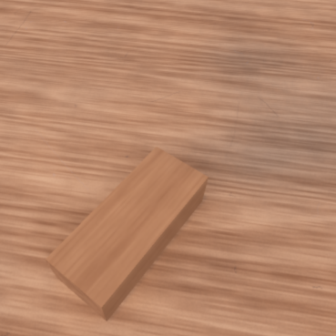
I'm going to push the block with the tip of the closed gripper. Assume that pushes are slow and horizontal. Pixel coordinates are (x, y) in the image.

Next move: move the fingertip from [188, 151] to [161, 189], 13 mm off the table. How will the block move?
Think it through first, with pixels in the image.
In the image, it goes mostly down.
The center of mass is at [133, 226].
The push's line passes through the center of mass.
Pushing down, through the center of mass, slides it with almost no turn.
Answer: It slides along with almost no turn.
